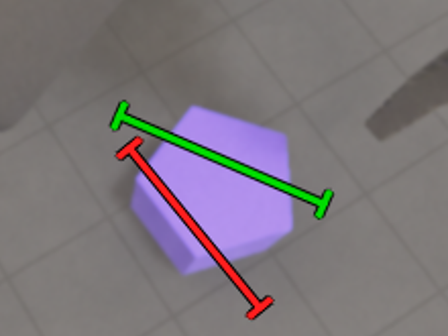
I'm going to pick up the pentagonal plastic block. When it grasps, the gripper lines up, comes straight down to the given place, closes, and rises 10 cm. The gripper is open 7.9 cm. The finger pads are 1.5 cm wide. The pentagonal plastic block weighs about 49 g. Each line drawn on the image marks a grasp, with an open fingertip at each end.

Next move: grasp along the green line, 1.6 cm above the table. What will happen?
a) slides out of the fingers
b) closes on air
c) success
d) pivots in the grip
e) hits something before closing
c
